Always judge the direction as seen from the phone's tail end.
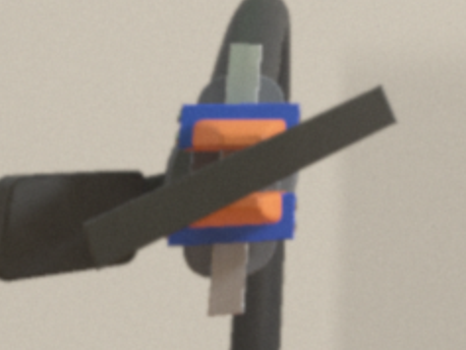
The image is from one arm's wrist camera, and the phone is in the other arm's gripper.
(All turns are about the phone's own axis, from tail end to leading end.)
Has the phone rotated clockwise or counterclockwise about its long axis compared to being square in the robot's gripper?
clockwise
